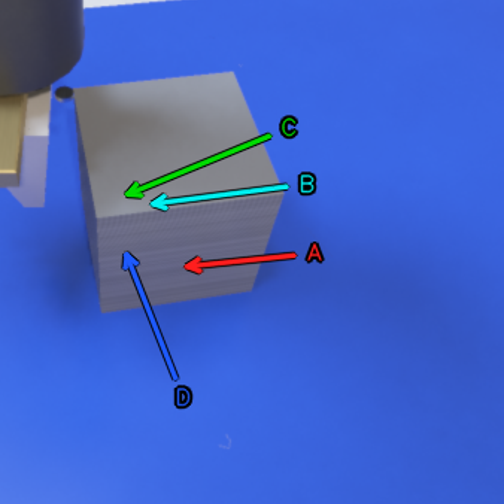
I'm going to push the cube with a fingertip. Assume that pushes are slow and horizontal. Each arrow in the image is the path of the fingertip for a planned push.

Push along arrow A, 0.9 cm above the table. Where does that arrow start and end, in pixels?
From (294, 255) to (187, 266)

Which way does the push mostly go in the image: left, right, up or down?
left

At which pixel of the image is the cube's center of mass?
(166, 194)

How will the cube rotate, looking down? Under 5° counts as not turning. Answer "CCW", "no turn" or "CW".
CW
